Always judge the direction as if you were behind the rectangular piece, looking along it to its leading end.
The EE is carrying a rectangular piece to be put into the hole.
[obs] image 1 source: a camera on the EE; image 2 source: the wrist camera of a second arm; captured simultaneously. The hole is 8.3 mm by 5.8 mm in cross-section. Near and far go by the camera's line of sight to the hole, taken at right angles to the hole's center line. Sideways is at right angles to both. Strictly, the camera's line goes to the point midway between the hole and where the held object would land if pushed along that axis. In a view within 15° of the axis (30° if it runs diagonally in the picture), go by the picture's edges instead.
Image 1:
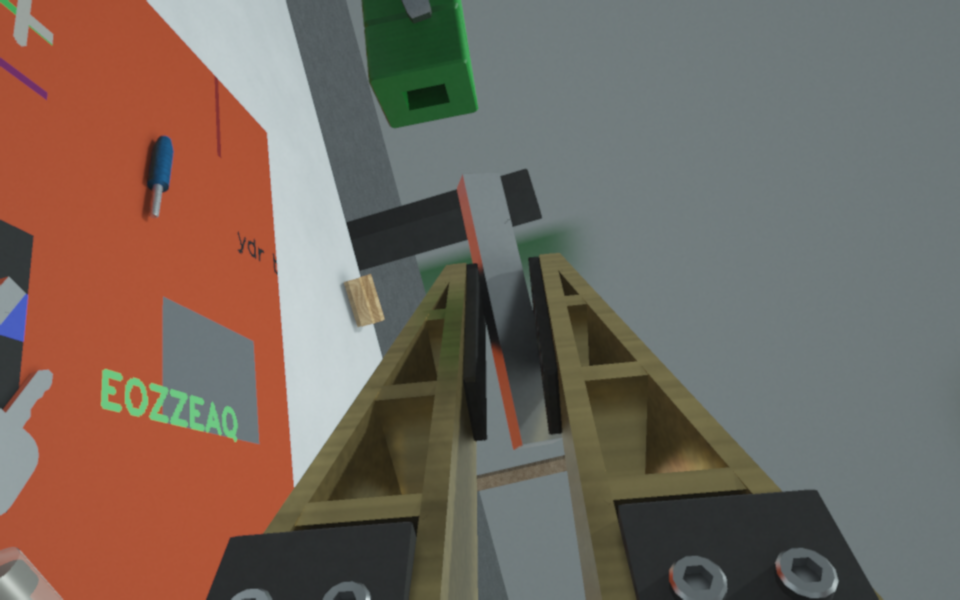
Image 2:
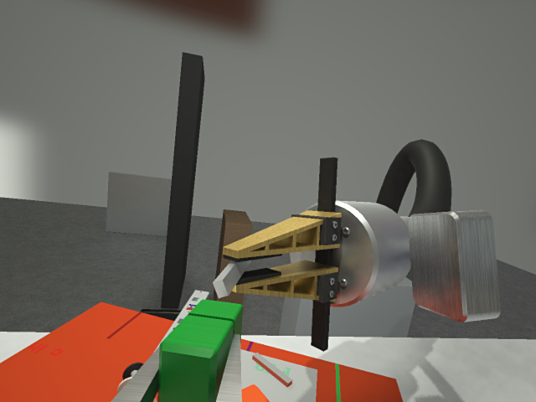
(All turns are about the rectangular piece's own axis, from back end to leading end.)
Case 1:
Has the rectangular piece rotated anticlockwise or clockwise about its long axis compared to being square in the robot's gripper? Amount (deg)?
Clockwise, 21°
